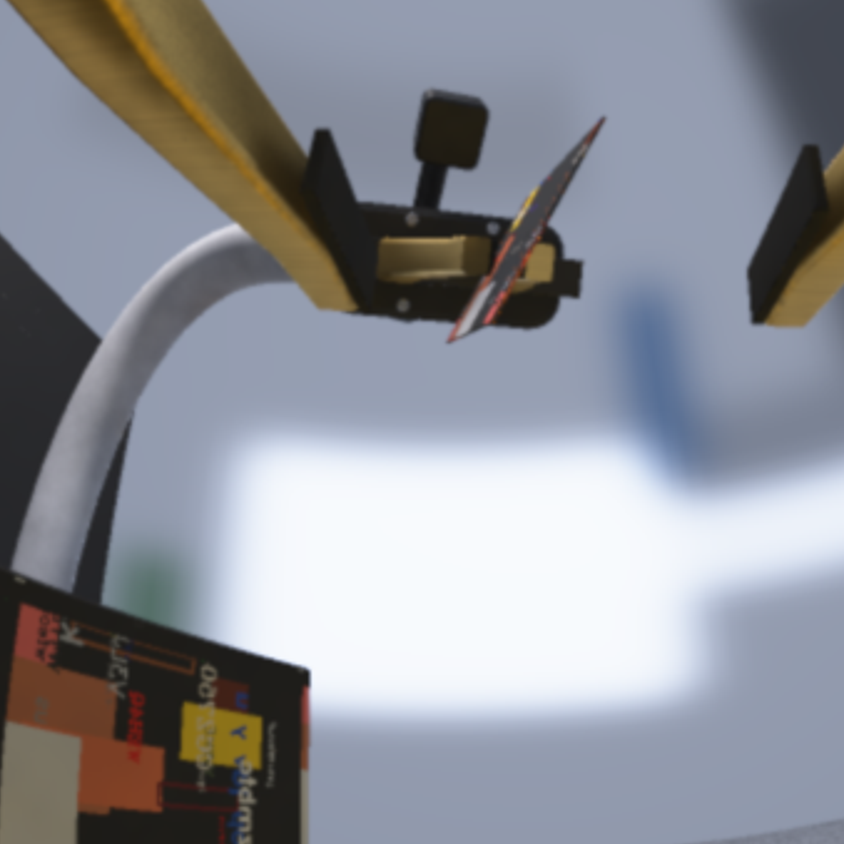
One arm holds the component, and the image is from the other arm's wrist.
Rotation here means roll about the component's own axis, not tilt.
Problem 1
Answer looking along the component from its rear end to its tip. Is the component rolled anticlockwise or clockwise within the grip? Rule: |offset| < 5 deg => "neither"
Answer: Anticlockwise
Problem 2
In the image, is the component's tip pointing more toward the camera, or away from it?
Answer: Toward
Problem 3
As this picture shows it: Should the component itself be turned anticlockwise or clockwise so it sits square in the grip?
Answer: Anticlockwise
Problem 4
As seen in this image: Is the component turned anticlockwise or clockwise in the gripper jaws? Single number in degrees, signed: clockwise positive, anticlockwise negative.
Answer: 25
